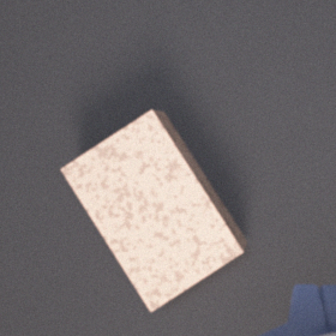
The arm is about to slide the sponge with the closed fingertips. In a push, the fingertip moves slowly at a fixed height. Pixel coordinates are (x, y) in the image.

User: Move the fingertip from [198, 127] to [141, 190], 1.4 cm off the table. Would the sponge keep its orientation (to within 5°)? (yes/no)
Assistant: no
